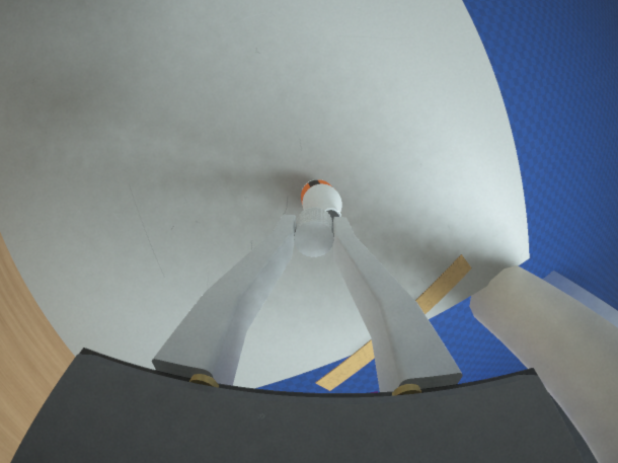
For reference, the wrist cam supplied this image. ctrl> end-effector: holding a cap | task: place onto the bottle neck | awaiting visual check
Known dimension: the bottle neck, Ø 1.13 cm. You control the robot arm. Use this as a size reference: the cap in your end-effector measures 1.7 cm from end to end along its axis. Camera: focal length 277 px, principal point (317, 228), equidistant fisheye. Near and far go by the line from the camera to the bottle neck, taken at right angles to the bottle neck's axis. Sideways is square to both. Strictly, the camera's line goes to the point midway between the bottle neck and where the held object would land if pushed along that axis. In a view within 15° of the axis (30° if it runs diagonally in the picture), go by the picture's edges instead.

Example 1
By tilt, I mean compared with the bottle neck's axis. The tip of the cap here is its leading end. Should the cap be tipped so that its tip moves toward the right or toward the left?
Its tip should move toward the left.
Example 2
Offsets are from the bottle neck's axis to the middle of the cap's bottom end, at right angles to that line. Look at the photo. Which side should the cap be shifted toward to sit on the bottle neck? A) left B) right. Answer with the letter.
B
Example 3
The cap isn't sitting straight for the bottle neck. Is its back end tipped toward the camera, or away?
Away
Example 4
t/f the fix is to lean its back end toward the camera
true
